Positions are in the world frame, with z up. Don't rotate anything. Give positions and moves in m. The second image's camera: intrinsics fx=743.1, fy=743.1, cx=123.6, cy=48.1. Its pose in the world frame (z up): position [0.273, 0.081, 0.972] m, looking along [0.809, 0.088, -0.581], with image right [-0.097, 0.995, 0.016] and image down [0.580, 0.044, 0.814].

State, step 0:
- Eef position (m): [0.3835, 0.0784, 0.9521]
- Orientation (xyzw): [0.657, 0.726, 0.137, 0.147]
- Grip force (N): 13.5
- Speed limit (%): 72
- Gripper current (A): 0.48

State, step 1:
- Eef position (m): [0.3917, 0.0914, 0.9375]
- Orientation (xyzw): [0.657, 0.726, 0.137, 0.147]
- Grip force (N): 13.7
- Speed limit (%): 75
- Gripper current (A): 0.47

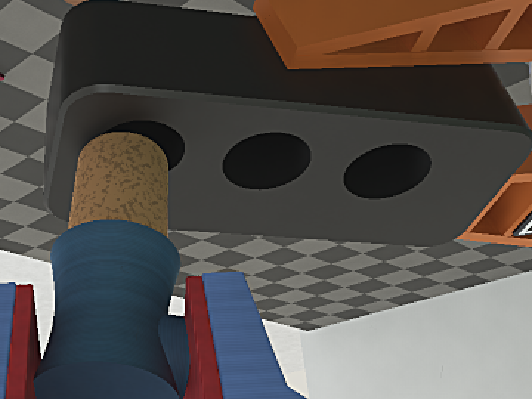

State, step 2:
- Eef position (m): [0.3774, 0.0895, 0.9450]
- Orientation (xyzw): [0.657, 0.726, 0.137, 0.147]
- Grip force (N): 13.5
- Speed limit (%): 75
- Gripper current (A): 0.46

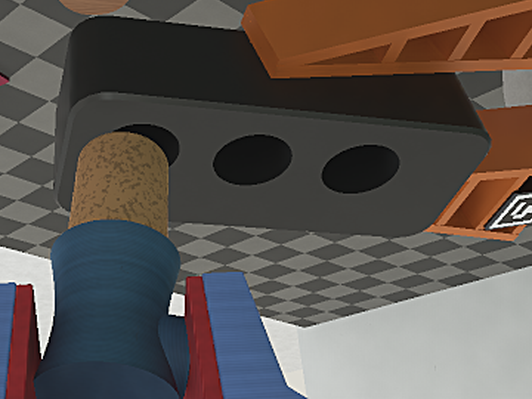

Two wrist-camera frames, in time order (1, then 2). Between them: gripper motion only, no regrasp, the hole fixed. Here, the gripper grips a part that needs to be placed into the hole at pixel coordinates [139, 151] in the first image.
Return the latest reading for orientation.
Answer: [0.657, 0.726, 0.137, 0.147]
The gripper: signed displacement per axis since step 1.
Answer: [-0.0143, -0.0019, 0.0075]
